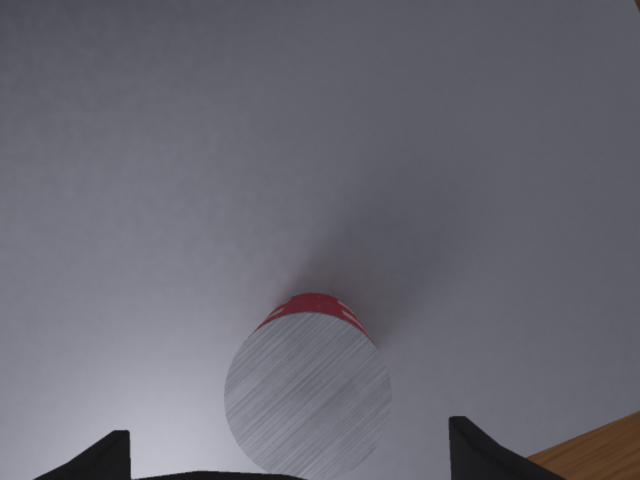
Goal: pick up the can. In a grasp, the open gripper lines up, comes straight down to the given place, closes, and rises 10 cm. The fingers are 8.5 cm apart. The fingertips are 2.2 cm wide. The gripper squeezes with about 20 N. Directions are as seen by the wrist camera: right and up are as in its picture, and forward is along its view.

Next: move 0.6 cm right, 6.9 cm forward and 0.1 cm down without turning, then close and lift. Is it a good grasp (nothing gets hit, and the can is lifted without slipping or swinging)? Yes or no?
Yes
